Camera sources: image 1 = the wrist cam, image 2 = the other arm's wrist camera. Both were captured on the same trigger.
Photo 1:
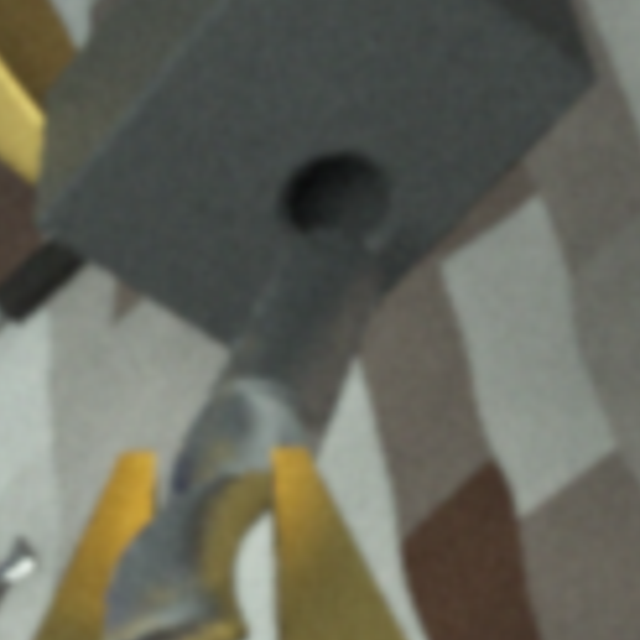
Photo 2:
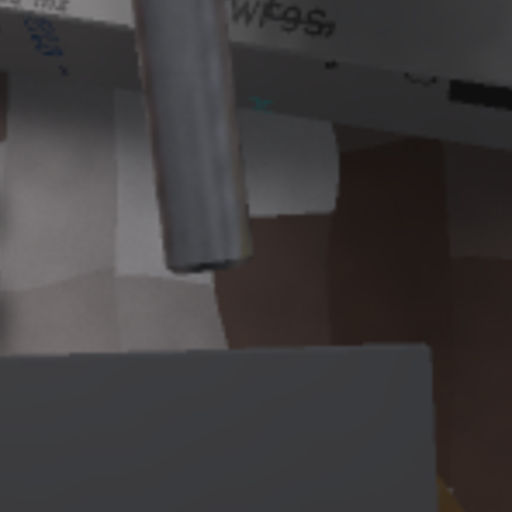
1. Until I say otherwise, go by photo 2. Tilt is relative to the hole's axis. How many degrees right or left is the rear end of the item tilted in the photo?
5° left.
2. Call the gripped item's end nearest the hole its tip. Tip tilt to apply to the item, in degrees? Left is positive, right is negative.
+5°
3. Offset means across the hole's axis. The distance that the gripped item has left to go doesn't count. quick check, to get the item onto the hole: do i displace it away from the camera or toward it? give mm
away from the camera, 1.6 mm
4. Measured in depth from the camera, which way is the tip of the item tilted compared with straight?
Away from the camera
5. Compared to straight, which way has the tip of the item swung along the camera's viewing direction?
Away from the camera
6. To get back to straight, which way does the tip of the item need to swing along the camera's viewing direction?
Toward the camera
